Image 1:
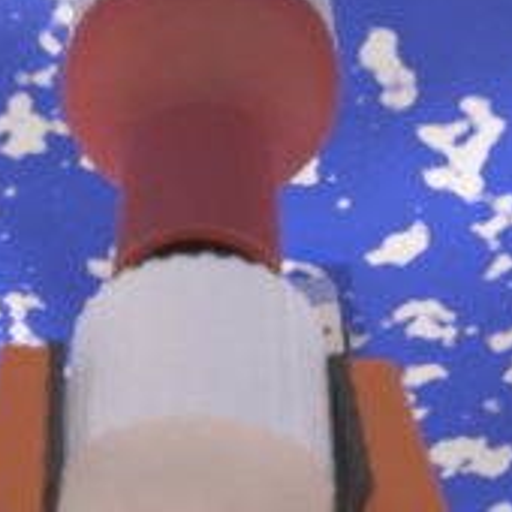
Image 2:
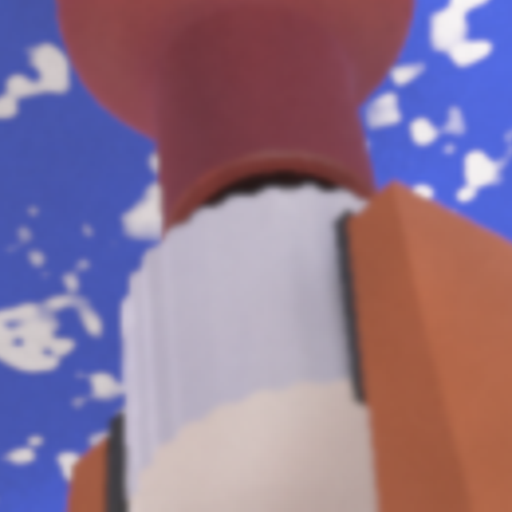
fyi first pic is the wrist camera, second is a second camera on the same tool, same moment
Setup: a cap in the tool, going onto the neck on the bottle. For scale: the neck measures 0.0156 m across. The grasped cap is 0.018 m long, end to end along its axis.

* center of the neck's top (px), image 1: [197, 290]
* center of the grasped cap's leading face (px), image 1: [198, 345]
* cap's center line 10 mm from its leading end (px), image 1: [195, 431]
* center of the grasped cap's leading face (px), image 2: [284, 311]
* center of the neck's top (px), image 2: [274, 241]
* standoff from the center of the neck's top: 7 mm
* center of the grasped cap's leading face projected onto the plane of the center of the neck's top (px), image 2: [273, 243]
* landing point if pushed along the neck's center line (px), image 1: [199, 290]
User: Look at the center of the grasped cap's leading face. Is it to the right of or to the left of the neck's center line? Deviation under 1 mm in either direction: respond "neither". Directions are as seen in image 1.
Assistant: neither
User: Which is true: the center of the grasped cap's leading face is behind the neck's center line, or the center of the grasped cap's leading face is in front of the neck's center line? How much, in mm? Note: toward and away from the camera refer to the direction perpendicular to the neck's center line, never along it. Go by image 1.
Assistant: 0 mm
